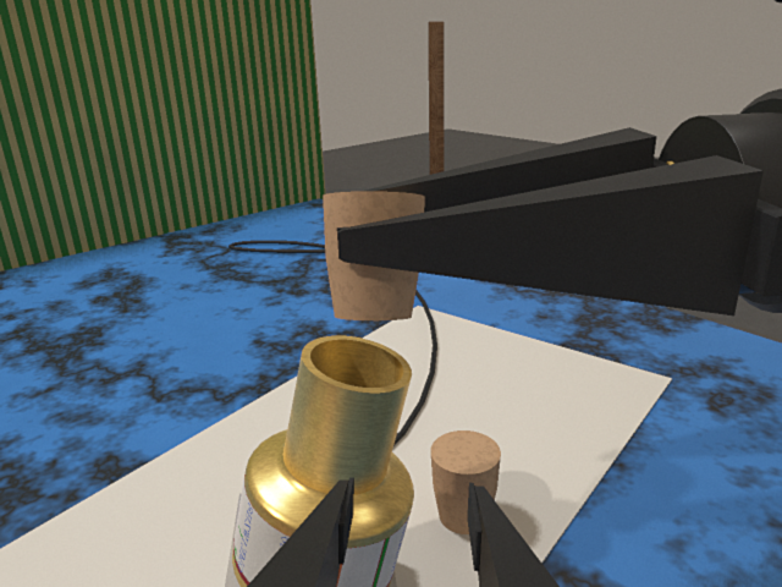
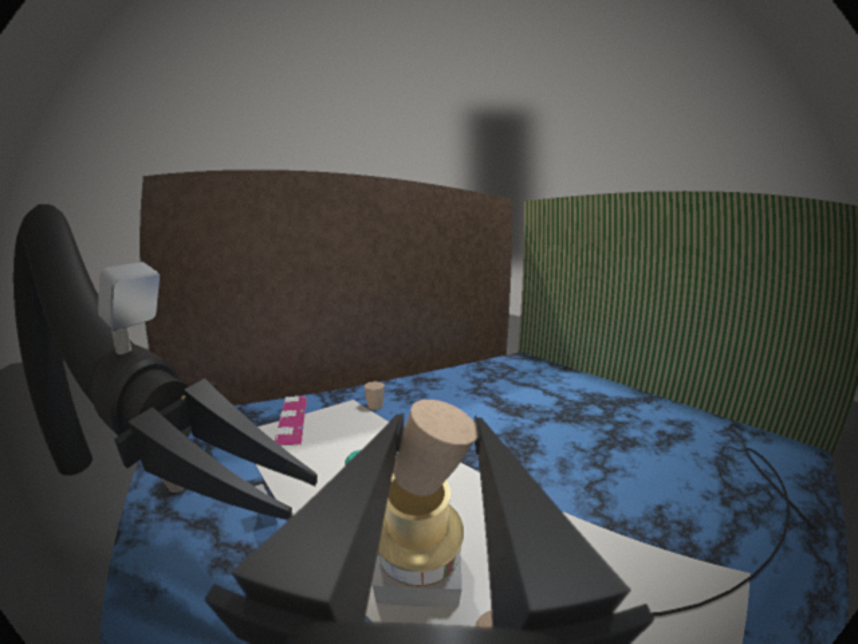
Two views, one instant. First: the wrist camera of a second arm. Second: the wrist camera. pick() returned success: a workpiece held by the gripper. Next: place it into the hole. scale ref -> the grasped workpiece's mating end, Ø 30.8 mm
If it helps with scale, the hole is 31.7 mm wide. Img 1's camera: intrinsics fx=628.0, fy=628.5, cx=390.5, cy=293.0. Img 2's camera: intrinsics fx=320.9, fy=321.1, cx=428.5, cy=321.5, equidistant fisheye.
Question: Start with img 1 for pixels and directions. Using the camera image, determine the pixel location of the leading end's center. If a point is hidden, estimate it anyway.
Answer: (373, 317)
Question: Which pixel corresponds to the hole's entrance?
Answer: (357, 362)
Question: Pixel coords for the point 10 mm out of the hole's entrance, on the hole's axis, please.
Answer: (363, 335)
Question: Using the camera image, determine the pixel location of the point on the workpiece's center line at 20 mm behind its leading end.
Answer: (373, 255)
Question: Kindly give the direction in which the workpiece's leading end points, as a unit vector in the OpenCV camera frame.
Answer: [-0.01, 1.00, 0.05]
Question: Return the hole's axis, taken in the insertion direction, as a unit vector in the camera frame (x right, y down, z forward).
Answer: [-0.21, 0.91, 0.36]
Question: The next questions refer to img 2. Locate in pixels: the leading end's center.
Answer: (416, 477)
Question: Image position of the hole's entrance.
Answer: (416, 492)
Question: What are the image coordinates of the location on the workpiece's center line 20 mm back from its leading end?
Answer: (430, 450)
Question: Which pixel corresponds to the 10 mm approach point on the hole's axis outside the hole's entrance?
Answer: (416, 481)
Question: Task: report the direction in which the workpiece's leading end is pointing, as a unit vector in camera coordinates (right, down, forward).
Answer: [-0.35, 0.90, 0.27]
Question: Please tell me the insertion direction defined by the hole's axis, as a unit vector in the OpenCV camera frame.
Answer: [-0.01, 0.90, 0.43]
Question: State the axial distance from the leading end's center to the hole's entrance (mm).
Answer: 16.8
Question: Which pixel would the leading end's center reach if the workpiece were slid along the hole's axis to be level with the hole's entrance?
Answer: (417, 494)
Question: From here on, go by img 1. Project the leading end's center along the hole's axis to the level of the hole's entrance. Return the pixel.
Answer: (362, 362)
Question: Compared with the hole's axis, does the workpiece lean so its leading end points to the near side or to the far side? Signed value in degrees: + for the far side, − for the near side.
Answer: -18
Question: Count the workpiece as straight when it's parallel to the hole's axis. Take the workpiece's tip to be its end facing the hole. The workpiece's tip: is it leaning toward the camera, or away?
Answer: toward
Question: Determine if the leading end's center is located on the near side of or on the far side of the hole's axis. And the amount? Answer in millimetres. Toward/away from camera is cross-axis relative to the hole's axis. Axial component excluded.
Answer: 0.9 mm to the far side
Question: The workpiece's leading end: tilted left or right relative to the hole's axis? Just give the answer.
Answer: right
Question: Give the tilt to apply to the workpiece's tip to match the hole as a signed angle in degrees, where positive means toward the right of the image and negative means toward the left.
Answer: -12°
